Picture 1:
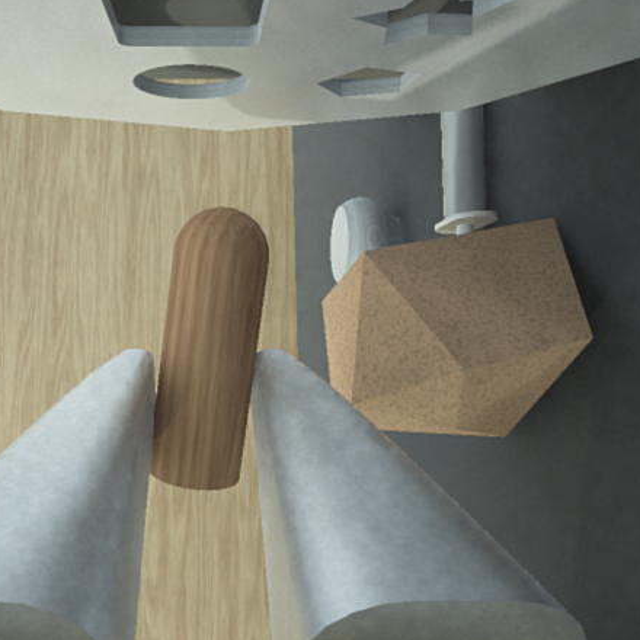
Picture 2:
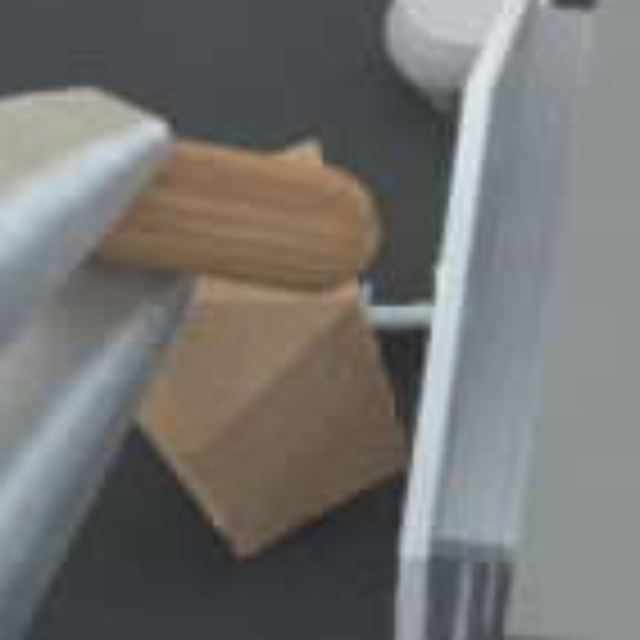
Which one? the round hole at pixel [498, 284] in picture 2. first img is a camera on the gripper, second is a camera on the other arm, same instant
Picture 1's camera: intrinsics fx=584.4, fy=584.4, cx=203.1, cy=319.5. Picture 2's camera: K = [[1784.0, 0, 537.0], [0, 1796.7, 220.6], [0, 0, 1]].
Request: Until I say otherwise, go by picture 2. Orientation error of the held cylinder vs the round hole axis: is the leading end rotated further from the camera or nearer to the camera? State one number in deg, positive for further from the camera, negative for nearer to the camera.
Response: 5

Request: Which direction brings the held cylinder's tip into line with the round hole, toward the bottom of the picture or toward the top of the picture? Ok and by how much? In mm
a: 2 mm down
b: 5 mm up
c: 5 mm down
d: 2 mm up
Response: c

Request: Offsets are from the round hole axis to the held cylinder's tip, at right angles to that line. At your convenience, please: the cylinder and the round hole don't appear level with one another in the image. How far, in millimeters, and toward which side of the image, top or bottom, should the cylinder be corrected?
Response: Toward the bottom, 5 mm

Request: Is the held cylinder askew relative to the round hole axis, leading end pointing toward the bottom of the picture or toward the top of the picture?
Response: Down

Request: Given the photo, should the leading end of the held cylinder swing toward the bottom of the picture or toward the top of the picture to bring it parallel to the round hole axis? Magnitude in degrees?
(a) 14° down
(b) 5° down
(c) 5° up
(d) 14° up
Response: c

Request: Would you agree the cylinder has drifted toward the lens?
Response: No

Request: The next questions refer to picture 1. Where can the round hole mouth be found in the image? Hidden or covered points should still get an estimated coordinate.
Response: (191, 83)

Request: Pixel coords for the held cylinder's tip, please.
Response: (227, 208)

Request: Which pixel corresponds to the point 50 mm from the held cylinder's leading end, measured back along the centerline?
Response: (197, 443)

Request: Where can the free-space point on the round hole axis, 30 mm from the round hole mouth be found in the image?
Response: (191, 252)

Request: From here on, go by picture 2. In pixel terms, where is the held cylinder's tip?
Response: (376, 240)

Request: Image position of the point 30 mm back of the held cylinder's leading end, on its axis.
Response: (183, 206)

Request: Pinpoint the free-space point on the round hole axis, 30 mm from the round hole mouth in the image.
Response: (294, 265)

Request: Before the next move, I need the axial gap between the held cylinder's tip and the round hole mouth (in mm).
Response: 21 mm

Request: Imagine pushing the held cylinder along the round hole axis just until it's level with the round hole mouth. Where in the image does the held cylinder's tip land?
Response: (510, 253)

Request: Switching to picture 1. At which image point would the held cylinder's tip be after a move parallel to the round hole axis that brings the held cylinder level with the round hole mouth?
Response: (227, 103)
